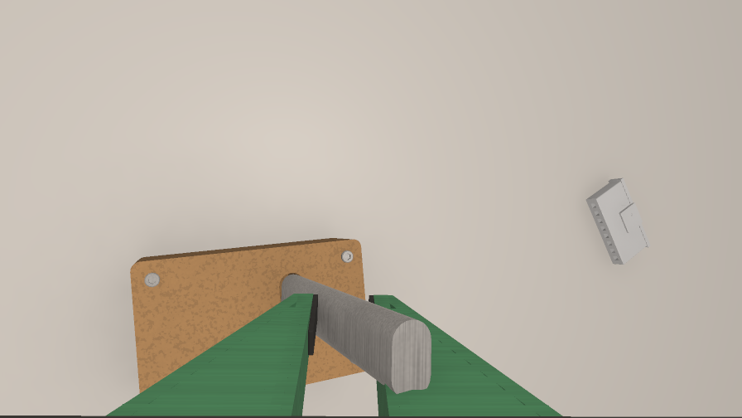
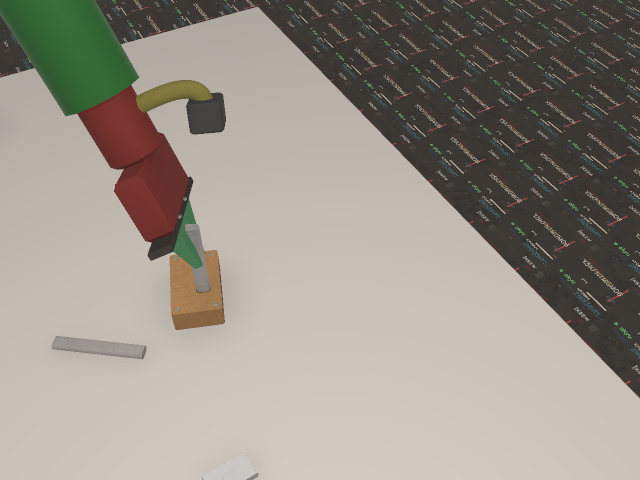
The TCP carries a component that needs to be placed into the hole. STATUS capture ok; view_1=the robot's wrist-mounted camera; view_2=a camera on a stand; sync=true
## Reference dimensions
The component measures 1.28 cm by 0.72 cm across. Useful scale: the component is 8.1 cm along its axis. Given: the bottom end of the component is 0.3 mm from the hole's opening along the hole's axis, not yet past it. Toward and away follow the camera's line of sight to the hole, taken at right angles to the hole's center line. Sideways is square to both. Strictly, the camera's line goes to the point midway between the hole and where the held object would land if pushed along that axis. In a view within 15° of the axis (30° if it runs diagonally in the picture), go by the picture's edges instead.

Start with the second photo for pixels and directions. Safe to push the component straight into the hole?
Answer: No. Twist the component 6.4° counterclockwise, as seen from its rear end. Then slide it straight in.

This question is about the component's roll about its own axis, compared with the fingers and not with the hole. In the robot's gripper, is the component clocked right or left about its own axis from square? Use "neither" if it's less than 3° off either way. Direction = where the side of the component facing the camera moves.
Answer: neither
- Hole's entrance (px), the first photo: (292, 294)
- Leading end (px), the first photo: (292, 294)
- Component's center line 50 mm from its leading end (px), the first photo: (346, 323)
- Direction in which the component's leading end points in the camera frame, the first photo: [-0.39, 0.04, 0.92]
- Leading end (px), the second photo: (203, 288)
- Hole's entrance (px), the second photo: (203, 289)
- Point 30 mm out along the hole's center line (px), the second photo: (199, 267)
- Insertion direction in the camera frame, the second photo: [0.00, 0.68, 0.74]
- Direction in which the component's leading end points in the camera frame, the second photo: [0.00, 0.67, 0.74]
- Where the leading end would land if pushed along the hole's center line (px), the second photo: (203, 288)
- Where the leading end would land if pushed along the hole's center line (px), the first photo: (292, 294)
